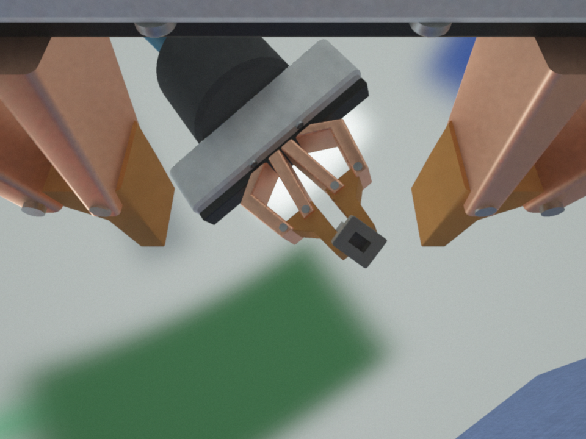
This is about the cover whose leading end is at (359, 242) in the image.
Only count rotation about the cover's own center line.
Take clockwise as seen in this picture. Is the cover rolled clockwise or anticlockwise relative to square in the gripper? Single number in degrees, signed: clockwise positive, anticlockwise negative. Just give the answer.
-14.6
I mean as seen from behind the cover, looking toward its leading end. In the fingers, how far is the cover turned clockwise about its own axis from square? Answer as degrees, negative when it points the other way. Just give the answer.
14.6
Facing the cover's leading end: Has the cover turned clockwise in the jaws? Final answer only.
no
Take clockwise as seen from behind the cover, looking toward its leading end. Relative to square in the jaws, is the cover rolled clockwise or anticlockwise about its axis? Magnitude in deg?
14.6 degrees clockwise
